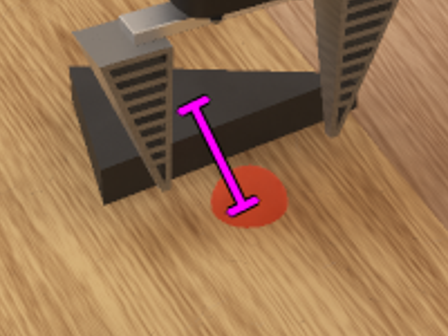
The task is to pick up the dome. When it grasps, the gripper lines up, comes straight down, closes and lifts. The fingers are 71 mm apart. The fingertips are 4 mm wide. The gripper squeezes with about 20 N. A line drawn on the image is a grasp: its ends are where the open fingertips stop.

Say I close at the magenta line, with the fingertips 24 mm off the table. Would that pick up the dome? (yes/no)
no
